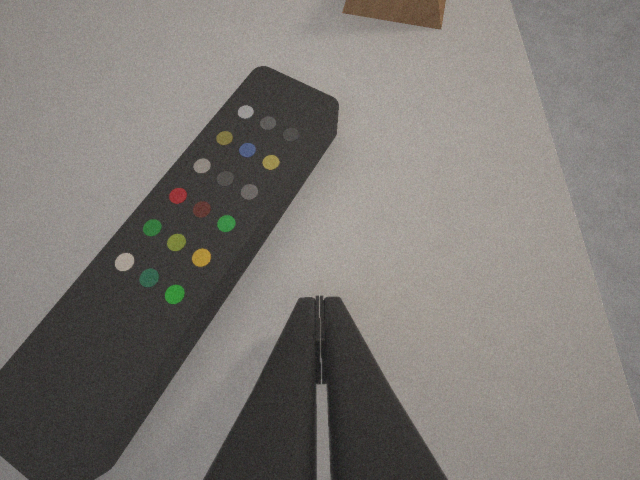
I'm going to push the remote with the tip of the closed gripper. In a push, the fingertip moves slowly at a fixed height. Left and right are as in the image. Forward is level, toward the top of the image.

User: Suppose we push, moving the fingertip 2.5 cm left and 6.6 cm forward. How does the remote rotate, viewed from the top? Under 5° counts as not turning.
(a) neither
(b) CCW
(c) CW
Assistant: b
